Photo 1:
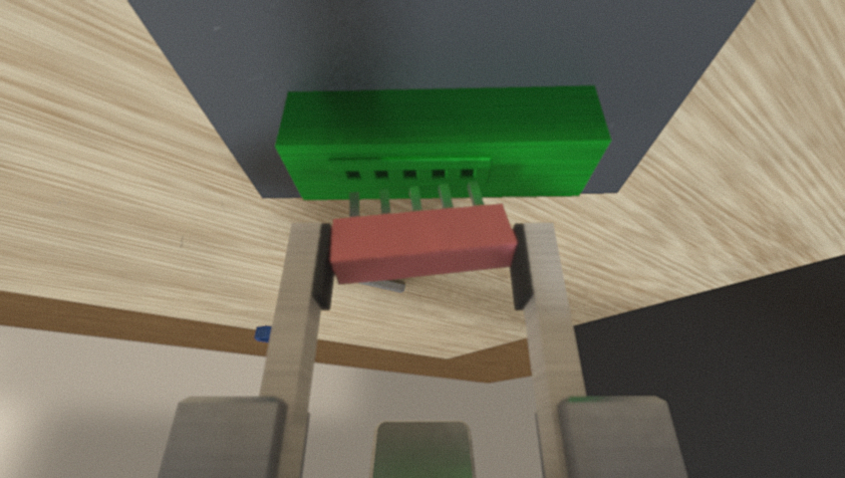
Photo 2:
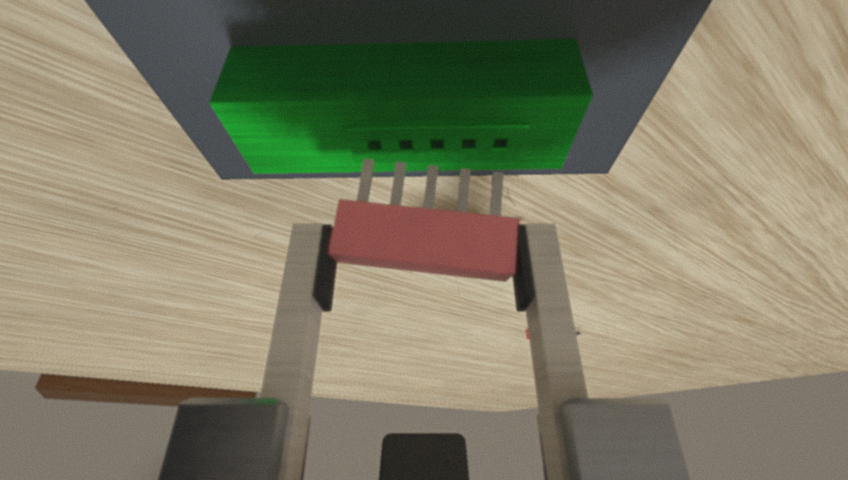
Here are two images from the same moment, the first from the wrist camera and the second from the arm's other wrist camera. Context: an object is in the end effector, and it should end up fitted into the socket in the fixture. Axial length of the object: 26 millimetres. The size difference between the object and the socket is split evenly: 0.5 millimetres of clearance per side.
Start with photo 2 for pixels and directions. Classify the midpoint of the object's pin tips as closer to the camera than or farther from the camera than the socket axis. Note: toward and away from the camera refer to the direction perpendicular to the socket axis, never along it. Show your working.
Photo 2: leading end at (433, 167), socket at (436, 145)
Photo 1: leading end at (414, 190), socket at (410, 174)
Let g be the gap along the axis, d the offset away from photo 2's camera, and s the offset to the right in photo 2
s ≈ -1.0 mm
In photo 2 it looks 5.3 mm out along the axis: 0.73 g + 0.68 d = 5.3
In photo 1 it looks 4.1 mm out along the axis: 0.79 g - 0.61 d + 0.05 s = 4.1
Solving: g = 6.2 mm, d = 1.2 mm
So: Farther

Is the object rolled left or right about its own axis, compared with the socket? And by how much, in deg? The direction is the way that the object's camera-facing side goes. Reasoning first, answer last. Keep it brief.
Across its leading end, its midline runs from (364, 161) to (502, 175)
Matched to the socket, that would run from (364, 161) to (503, 174)
So it's rolled about 1° right
So: 1° right

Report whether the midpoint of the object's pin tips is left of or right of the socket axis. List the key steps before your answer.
Leading end at (433, 167), socket at (436, 145)
Gap along the axis ≈ 6.2 mm
Pushed straight in, it lands at (432, 149)
Its miss has a component of 4.1 px left
Scale that way ≈ 3.94 px/mm
Offset = 4.1 / 3.94 = 1.0 mm
So: Left

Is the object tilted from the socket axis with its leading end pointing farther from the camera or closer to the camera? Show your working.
If it were straight, the object would be seen about 50° from end-on
It's seen about 63° from end-on
Its rear end leans 63 - 50 = 13° farther from the camera, so its leading end points closer to the camera
So: Closer
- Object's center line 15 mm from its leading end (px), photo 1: (420, 230)
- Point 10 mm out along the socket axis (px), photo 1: (410, 204)
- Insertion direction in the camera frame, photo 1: [0.00, -0.88, 0.47]
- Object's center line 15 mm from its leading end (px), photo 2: (426, 225)
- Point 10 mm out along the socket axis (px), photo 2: (437, 177)
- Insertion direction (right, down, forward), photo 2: [0.00, -0.87, 0.49]
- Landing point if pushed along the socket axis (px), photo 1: (414, 171)

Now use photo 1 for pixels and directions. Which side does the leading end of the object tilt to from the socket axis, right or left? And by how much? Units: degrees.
6° left
